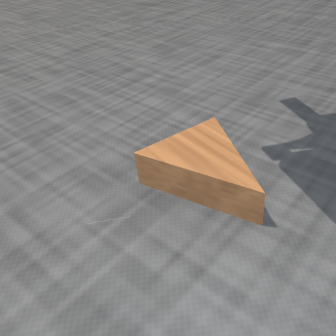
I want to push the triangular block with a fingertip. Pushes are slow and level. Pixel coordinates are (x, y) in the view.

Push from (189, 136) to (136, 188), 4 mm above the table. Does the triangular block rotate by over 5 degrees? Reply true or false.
true
